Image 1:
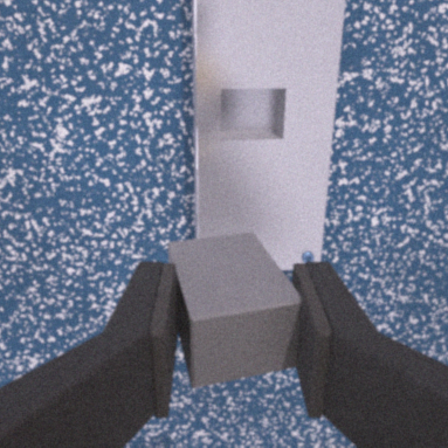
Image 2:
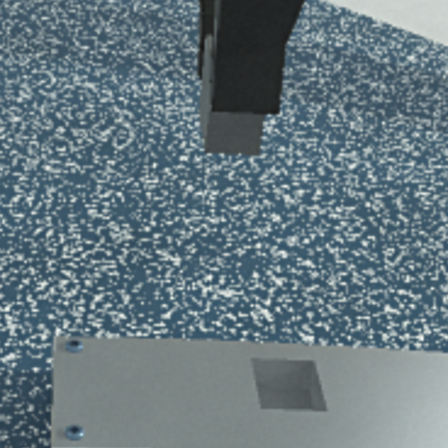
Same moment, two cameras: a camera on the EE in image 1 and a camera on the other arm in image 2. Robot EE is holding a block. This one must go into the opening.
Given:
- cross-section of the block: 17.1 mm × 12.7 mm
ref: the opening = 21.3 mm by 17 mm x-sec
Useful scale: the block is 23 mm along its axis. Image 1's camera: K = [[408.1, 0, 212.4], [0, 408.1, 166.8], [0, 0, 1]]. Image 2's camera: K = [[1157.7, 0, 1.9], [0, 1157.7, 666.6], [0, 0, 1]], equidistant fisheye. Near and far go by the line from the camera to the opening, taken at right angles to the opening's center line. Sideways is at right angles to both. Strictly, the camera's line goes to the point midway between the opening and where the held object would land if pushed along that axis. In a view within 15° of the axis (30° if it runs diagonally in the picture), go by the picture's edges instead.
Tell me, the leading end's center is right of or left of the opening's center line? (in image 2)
Left
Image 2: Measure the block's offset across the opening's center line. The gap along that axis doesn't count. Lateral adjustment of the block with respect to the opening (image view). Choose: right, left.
Right
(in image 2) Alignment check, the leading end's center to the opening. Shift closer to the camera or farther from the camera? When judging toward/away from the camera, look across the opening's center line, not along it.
Closer
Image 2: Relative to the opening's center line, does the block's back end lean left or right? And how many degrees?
1.7 degrees right
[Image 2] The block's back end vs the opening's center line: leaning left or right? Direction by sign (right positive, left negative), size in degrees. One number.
+1.7
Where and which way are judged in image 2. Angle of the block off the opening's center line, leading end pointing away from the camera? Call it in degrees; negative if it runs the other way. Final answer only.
+7.7
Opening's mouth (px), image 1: (253, 114)
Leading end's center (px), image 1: (211, 264)
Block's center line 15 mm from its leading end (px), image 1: (232, 311)
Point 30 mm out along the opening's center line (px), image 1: (276, 137)
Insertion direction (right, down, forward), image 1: [-0.11, -0.31, 0.94]
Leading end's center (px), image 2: (228, 135)
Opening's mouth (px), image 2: (288, 384)
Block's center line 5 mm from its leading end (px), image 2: (230, 118)
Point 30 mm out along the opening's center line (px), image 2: (304, 284)
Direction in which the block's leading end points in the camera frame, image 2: [0.03, 0.52, 0.86]
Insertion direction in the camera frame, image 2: [0.03, 0.63, 0.78]
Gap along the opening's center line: 58.7 mm
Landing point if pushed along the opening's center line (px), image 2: (209, 336)
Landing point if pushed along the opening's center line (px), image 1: (192, 170)
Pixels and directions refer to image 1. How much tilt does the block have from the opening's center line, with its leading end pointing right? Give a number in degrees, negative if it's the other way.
-7.2
